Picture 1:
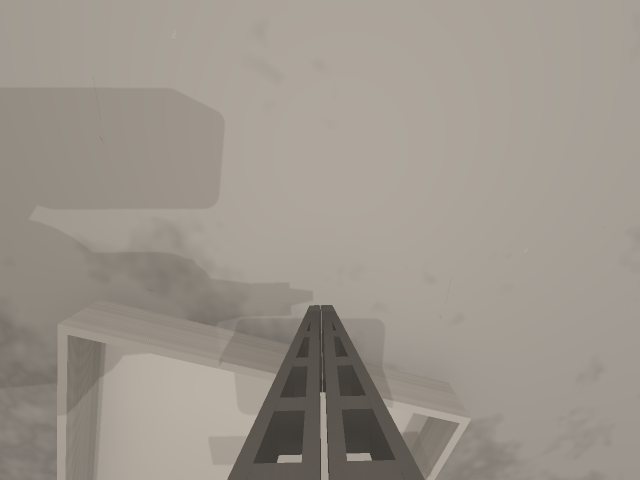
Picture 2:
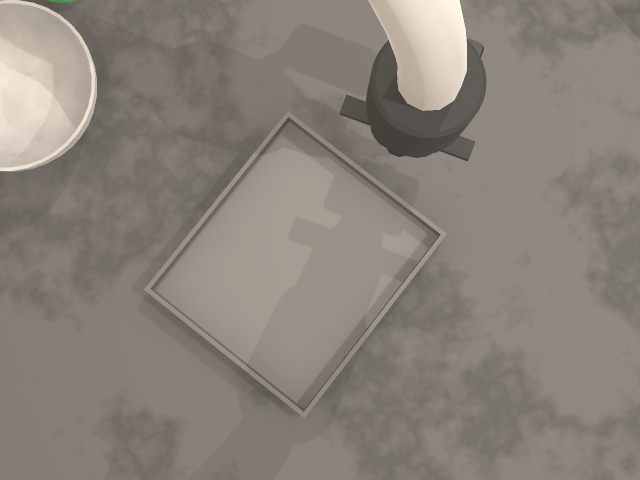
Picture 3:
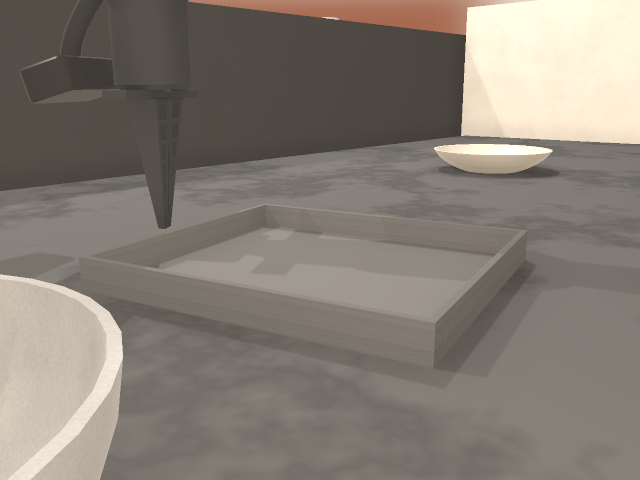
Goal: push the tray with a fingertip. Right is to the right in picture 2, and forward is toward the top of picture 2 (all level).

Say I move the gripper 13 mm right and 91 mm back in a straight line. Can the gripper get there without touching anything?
No.
